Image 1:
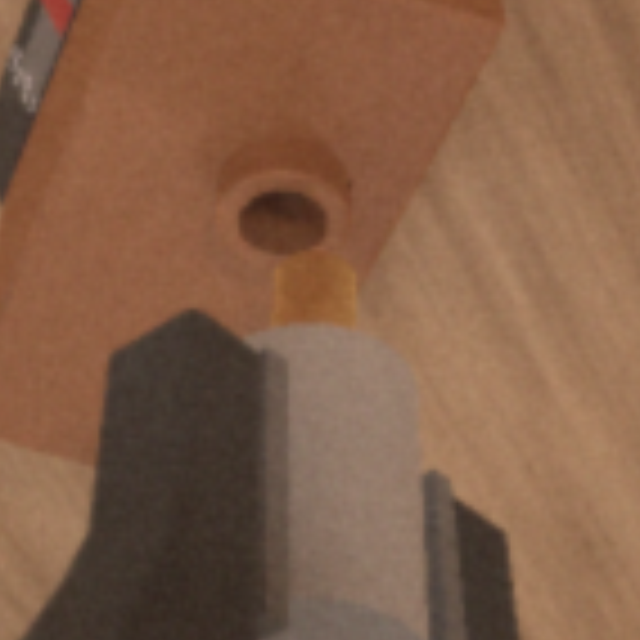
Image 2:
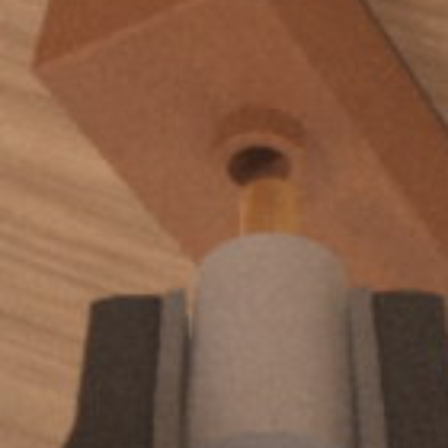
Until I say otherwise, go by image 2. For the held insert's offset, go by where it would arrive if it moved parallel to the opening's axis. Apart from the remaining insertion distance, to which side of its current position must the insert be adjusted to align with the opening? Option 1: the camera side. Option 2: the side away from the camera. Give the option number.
2

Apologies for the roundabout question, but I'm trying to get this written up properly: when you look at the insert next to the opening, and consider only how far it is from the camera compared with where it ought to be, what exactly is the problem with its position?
It's too close to the camera

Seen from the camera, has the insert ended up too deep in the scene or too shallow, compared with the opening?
Too shallow

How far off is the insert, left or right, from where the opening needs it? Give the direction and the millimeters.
1.3 mm right

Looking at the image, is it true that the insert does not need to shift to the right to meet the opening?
Yes

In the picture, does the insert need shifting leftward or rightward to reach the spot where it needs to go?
It needs shifting leftward.
